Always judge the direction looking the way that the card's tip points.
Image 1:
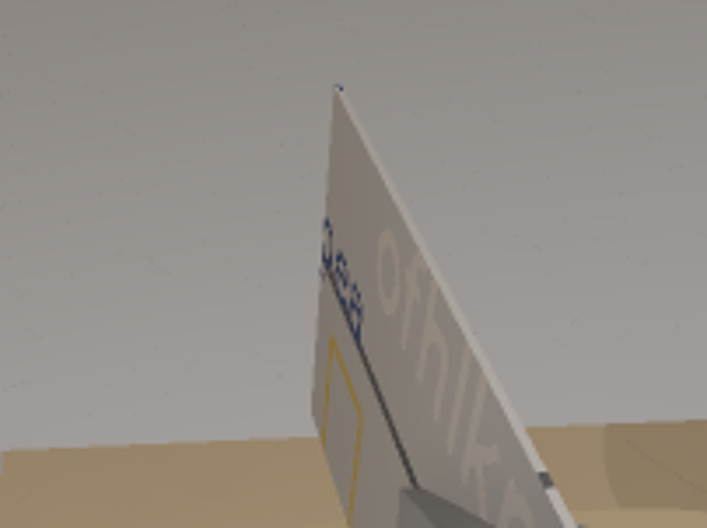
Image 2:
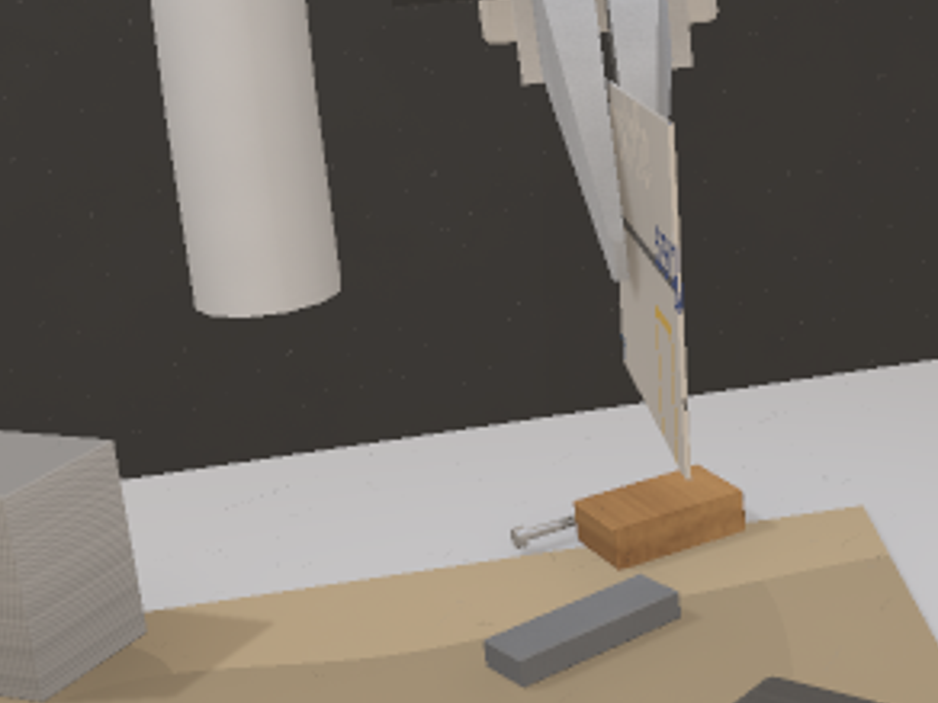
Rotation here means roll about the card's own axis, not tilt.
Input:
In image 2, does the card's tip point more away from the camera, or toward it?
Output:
Toward

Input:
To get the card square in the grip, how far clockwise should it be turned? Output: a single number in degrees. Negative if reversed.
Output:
3
